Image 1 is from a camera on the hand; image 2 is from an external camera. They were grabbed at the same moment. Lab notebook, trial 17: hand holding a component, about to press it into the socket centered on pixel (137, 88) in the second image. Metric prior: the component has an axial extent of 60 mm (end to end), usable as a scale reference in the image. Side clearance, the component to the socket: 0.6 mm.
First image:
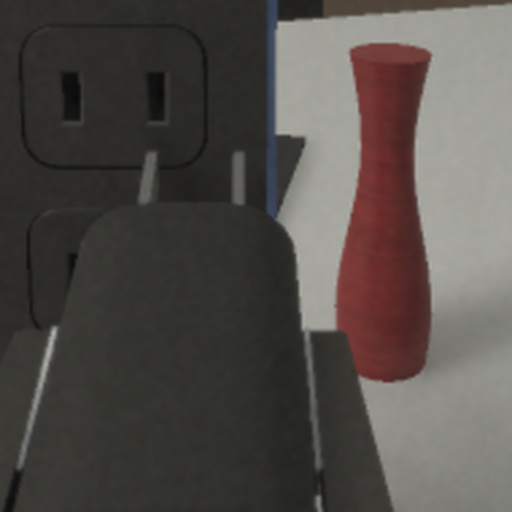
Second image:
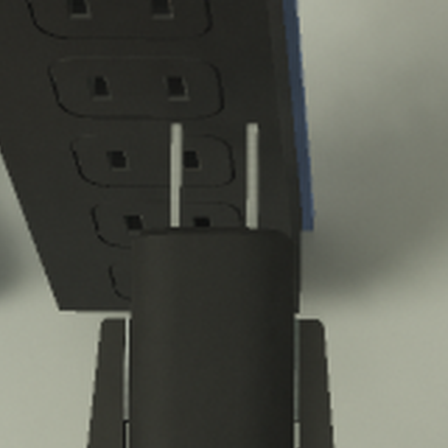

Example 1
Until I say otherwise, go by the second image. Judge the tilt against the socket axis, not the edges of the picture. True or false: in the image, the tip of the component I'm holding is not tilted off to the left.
False

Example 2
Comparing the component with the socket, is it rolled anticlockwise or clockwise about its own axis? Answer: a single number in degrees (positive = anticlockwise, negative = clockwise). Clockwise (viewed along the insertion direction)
0

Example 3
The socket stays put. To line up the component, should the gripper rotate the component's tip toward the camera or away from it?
Rotate the tip 14° away from the camera.

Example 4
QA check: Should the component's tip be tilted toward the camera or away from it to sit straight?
The tip should be tilted 14° away from the camera.

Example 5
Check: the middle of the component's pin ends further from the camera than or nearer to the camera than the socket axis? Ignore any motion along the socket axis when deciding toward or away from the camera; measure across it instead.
Further

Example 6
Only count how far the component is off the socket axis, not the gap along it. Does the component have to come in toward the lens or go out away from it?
in
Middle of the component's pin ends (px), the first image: (196, 168)
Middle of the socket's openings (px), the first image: (113, 98)
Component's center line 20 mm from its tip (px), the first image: (188, 264)
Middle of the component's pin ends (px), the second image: (215, 126)
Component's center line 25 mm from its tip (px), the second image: (213, 274)
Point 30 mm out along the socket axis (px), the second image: (129, 258)
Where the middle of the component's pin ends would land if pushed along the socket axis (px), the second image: (216, 116)
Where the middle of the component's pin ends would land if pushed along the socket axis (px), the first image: (196, 163)

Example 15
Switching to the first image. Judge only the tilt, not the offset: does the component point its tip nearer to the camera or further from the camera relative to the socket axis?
Nearer

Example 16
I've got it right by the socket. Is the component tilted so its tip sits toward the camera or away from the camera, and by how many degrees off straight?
Tip toward the camera, 14°
